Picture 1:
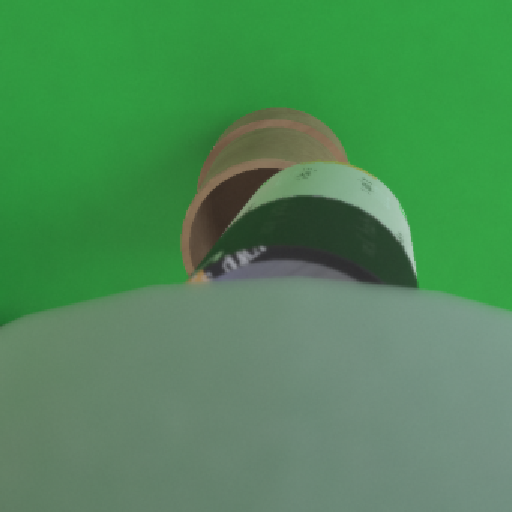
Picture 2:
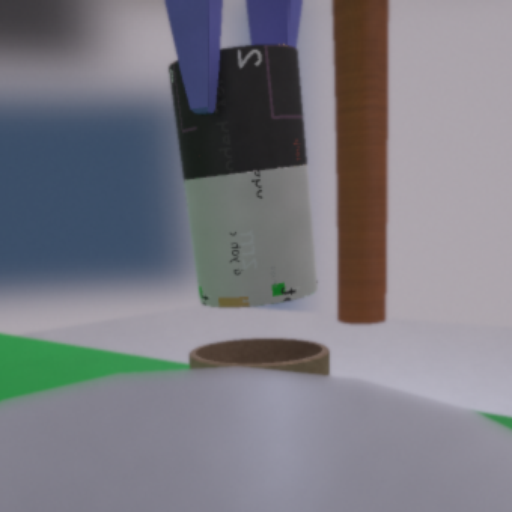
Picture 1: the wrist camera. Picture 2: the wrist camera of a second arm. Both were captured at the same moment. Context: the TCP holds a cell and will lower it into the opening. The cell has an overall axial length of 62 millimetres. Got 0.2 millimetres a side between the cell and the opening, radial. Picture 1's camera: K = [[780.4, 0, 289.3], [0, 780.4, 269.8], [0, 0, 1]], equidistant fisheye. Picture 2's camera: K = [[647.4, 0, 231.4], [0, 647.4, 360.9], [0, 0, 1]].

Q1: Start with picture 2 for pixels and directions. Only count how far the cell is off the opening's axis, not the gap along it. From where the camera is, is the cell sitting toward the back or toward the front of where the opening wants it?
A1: back
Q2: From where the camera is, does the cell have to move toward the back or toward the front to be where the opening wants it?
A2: front
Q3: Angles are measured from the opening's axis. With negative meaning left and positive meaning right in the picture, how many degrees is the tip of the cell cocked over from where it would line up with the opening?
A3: 4.6°
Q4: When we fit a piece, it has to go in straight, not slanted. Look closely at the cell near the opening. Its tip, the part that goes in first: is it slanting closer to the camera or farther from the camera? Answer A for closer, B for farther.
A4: B
